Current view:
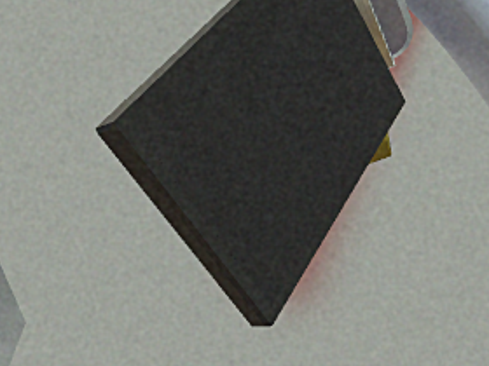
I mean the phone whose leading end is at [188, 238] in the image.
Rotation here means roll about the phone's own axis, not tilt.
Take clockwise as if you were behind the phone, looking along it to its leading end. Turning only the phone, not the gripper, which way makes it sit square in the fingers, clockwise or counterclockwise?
counterclockwise
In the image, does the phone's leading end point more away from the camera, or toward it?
toward
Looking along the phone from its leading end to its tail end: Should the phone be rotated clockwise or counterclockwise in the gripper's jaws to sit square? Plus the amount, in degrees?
6 deg clockwise
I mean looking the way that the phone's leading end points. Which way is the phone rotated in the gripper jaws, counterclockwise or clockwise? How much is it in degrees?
6 deg clockwise
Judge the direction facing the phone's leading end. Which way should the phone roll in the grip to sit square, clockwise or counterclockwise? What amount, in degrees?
6 deg clockwise
